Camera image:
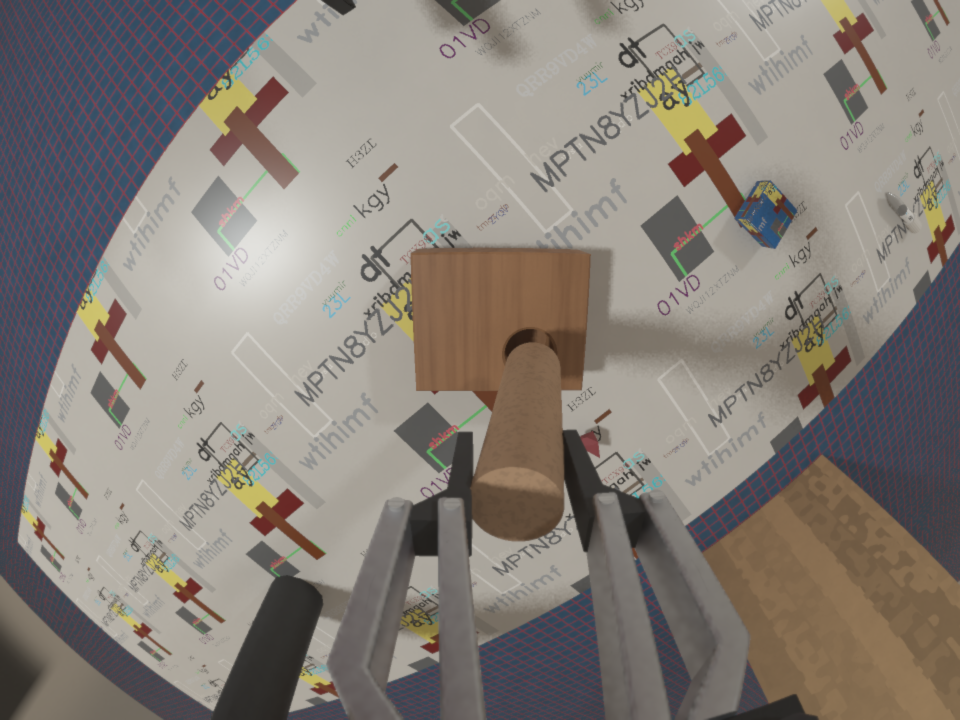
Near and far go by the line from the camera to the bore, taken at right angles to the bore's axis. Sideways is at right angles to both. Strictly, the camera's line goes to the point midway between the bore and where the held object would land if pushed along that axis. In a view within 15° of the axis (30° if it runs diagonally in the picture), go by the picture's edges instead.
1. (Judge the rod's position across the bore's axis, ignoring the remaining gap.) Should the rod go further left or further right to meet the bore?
right
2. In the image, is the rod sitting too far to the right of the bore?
No
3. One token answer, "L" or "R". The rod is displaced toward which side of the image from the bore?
L
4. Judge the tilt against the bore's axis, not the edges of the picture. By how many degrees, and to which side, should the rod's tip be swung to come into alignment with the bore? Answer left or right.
9 degrees, left
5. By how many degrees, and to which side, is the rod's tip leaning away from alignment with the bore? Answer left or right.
9 degrees, right
